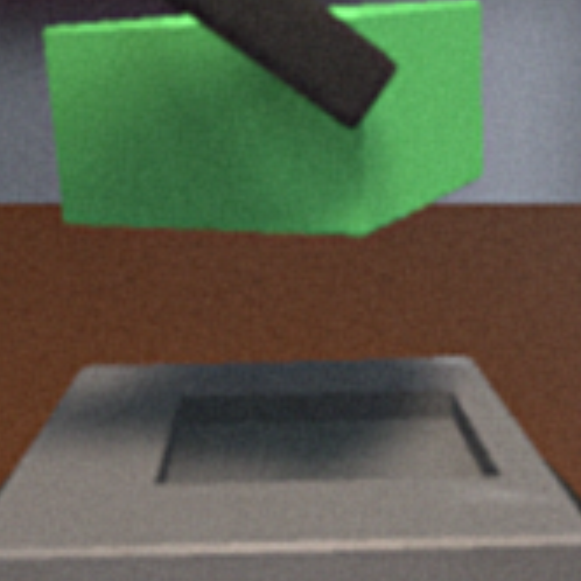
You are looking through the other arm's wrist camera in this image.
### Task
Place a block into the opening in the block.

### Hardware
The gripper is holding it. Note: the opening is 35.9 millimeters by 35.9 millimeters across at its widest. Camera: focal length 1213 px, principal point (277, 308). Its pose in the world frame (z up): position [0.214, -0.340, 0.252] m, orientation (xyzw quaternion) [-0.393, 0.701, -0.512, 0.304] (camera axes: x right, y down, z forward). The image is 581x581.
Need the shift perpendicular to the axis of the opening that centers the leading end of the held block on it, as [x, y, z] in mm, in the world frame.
[-1.8, -3.2, 0.0]
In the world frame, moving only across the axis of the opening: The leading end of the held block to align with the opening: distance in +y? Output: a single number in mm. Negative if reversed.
-3.2
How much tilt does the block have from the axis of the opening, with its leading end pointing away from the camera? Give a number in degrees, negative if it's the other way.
4
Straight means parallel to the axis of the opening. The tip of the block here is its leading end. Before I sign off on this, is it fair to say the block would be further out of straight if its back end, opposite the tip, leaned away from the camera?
No
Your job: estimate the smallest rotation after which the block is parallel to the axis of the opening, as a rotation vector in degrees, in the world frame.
[4, 2, 0]
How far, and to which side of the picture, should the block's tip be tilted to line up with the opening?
2° to the left
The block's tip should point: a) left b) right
a
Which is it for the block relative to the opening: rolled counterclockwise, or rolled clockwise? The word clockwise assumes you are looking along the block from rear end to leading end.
Clockwise
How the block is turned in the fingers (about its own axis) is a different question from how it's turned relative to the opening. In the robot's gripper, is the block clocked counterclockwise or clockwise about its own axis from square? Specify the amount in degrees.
Clockwise, 28°
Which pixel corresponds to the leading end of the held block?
(284, 200)
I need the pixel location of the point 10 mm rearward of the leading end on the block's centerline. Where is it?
(279, 111)
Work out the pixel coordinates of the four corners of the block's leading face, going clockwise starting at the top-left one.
(69, 224), (227, 174), (478, 178), (363, 235)
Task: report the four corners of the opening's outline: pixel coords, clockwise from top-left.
(180, 396), (452, 389), (502, 476), (153, 485)
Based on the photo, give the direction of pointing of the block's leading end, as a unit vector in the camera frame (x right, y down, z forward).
[0.06, 0.97, 0.25]
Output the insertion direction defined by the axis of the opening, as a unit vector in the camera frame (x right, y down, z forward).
[0.02, 0.98, 0.18]
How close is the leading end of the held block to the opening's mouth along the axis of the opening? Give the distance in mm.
27.2 mm
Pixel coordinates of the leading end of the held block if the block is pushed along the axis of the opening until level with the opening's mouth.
(289, 432)
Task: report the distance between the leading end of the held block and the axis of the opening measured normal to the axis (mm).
3.7 mm
